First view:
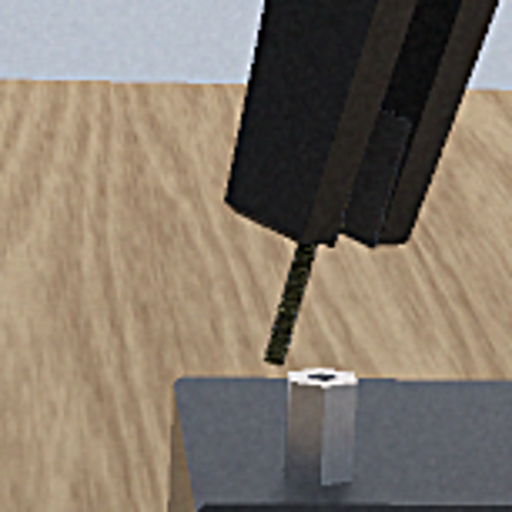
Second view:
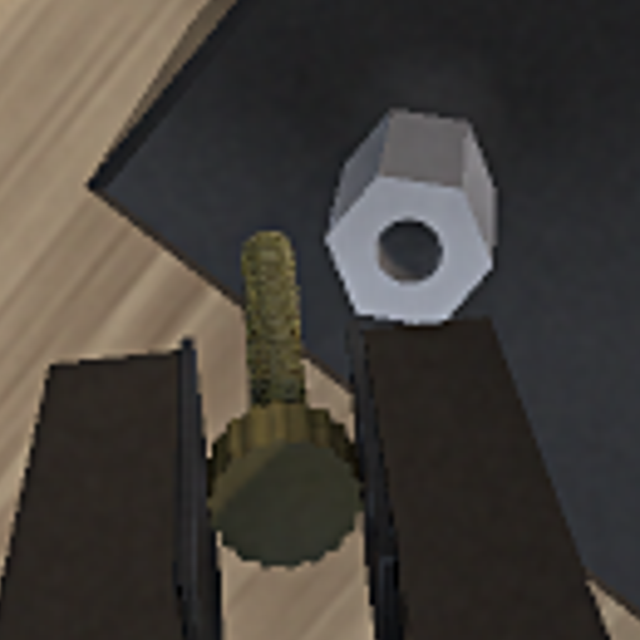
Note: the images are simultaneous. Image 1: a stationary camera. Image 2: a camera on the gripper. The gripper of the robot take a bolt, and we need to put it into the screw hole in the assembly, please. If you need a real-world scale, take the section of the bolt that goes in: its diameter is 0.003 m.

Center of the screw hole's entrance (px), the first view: [322, 377]
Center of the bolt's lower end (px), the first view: [273, 362]
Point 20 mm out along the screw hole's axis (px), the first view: [329, 224]
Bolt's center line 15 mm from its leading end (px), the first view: [305, 250]
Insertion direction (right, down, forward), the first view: [-0.05, 1.00, 0.04]
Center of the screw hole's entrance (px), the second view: [409, 251]
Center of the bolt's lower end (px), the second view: [267, 252]
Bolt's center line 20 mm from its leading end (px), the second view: [283, 472]
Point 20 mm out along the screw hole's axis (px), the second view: [387, 403]
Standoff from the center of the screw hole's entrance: 3 mm
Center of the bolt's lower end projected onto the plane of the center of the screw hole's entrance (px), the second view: [273, 234]
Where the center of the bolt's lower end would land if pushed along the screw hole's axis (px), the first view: [272, 384]

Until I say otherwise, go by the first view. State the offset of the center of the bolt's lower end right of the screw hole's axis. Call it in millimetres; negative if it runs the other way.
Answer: -6

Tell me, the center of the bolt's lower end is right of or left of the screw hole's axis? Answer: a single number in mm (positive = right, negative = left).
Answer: -6

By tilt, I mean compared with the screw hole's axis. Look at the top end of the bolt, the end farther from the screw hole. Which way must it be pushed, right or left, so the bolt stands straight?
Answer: Left

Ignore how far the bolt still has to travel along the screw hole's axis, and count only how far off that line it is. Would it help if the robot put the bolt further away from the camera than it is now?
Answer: Yes

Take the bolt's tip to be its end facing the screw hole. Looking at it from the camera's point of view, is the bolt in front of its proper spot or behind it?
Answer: front

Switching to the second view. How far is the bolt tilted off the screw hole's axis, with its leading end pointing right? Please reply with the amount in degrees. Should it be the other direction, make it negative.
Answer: -11.0

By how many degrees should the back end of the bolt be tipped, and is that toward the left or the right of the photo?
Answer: 11.0°, toward the left.
